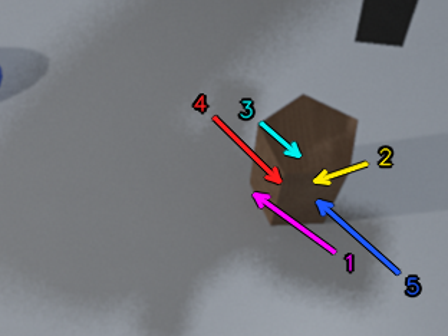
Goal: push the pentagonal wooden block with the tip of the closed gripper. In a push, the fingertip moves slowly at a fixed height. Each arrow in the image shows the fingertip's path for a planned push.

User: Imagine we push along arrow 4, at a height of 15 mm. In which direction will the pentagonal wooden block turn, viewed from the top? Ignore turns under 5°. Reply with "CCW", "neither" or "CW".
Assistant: CCW
